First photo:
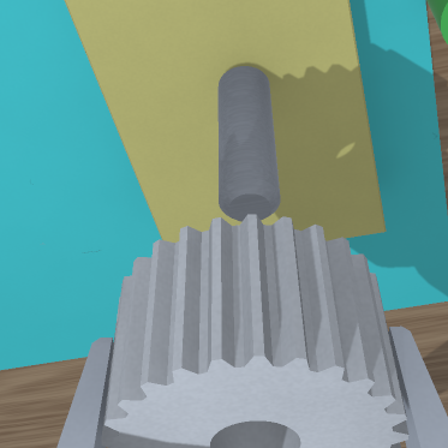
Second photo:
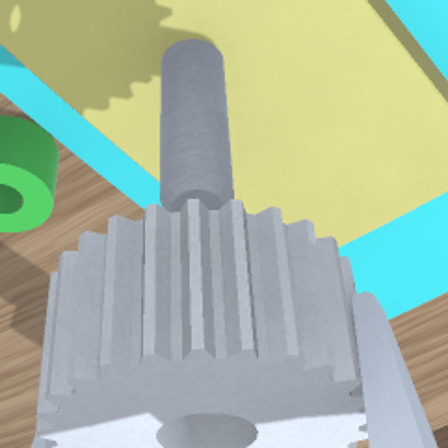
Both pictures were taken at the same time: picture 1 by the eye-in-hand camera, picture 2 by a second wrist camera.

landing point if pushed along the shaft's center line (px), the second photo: (198, 200)
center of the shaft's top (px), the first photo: (249, 208)
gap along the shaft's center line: 0.0197 m
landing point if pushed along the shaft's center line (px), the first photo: (245, 213)
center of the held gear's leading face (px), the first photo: (249, 302)
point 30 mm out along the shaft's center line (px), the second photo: (202, 361)
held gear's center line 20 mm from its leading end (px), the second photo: (206, 415)
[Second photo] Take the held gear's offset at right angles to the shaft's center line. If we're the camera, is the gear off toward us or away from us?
toward us
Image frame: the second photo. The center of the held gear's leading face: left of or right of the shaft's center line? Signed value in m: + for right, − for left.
0.0002
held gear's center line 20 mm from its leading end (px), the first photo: (254, 422)
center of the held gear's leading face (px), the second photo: (202, 297)
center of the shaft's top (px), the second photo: (197, 206)
